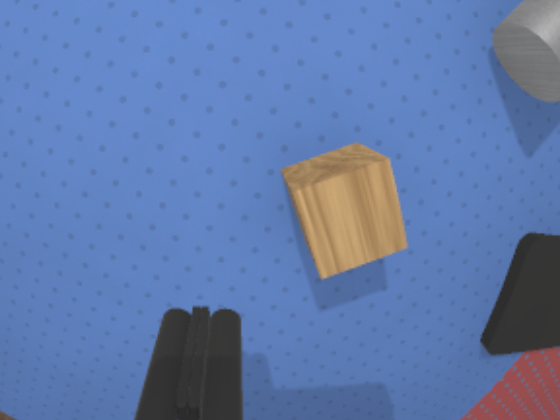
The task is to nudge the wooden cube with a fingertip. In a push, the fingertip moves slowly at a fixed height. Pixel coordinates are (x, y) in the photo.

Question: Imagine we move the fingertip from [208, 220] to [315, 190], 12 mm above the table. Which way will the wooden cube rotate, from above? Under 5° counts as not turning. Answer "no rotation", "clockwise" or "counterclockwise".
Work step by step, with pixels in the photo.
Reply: In the photo, it goes mostly right.
The center of mass is at [341, 205]. Projected to the push's height, it's at [338, 201].
The push's line passes above the center of mass.
Pushing right, above the center of mass, turns it clockwise.
Answer: clockwise
